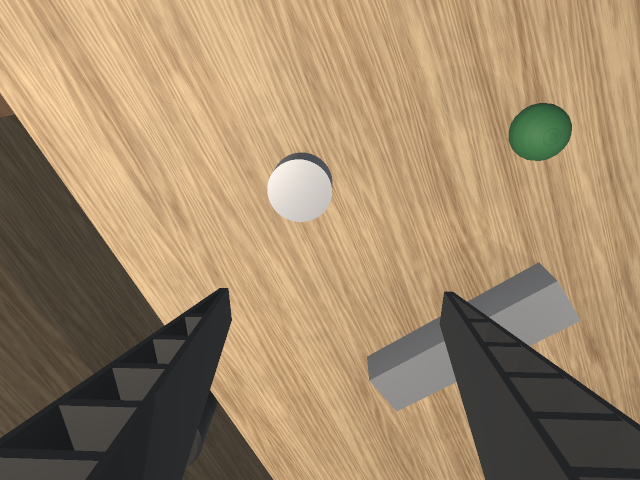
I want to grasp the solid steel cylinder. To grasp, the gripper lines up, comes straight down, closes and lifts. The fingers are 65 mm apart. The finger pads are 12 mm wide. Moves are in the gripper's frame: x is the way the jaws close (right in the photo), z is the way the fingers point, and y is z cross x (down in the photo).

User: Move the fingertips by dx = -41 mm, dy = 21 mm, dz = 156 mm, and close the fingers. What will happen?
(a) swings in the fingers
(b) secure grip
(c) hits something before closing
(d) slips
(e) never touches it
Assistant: c

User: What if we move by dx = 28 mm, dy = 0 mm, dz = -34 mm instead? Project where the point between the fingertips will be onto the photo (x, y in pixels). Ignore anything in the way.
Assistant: (457, 390)

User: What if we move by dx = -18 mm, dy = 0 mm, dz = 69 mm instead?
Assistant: (296, 223)

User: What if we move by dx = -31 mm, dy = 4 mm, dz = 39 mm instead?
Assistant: (258, 260)

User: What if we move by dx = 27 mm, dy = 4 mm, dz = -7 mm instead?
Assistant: (425, 332)
